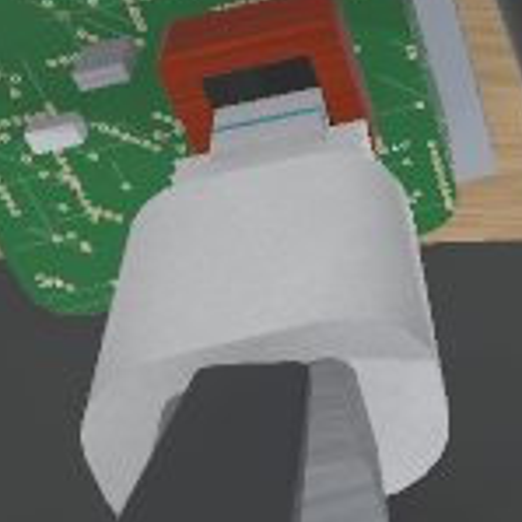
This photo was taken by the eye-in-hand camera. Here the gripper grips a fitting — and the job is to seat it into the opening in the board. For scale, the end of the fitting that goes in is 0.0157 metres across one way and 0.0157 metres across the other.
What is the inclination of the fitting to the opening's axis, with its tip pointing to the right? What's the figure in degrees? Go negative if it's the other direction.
-2.1
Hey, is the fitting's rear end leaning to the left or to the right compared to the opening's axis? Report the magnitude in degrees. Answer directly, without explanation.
2.1° right
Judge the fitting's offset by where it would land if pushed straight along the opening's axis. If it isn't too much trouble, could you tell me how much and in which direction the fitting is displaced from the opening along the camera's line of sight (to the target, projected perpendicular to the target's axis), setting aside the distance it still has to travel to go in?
2.2 mm away from the camera
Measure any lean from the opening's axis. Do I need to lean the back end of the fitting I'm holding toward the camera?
No.
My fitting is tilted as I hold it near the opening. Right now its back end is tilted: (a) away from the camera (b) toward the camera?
b
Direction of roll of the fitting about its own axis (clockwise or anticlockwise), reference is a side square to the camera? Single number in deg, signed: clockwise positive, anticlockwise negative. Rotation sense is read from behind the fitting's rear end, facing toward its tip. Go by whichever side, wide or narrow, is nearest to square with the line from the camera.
-14.5
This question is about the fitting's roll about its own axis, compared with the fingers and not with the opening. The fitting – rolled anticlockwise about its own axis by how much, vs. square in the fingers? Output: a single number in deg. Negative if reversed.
5.3
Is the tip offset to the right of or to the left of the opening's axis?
right
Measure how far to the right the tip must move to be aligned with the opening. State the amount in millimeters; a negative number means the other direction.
-1.9
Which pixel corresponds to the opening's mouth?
[271, 110]
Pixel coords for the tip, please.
[280, 138]
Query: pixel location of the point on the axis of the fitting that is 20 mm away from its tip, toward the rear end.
[278, 215]
